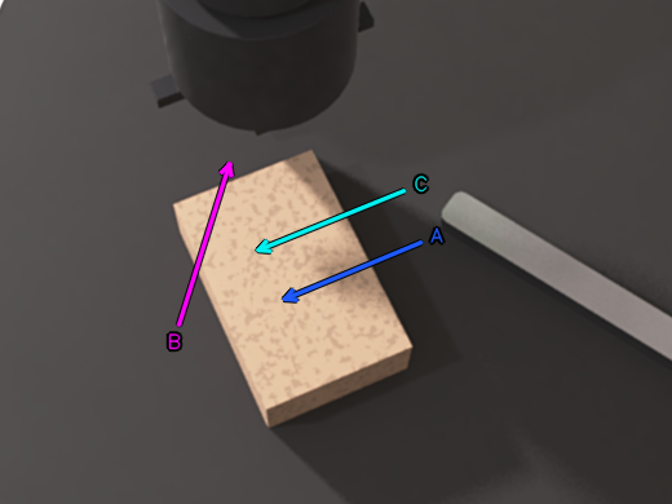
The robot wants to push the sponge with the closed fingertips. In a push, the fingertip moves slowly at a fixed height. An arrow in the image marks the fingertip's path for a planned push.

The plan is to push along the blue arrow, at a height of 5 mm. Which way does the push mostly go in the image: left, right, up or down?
left

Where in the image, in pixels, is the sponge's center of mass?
(290, 286)

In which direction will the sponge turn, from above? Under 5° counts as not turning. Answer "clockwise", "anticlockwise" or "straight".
straight
